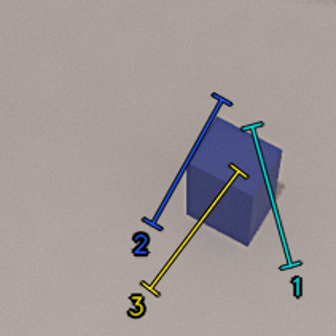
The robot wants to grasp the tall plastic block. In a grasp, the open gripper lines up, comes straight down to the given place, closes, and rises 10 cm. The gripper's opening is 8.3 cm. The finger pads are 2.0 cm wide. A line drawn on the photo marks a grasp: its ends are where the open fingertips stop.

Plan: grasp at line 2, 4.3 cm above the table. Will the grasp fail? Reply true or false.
false
